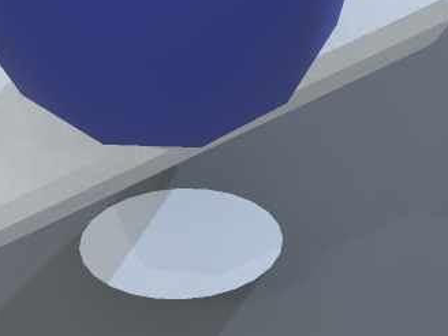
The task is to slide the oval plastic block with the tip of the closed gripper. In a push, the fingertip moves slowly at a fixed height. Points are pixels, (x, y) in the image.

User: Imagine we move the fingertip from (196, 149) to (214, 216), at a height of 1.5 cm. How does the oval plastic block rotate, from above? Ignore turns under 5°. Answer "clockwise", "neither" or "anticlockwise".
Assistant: clockwise
